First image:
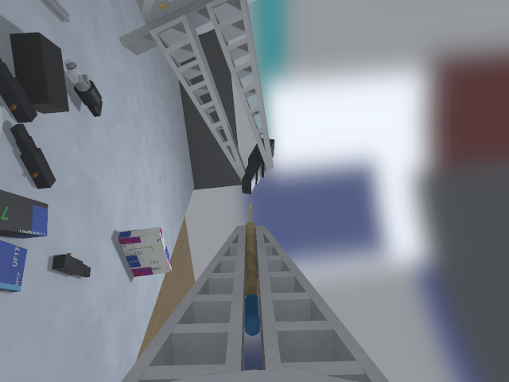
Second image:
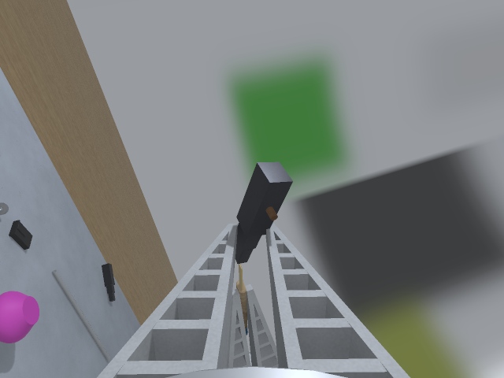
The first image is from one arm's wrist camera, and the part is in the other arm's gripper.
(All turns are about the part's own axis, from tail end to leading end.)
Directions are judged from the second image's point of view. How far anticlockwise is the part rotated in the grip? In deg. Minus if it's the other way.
23
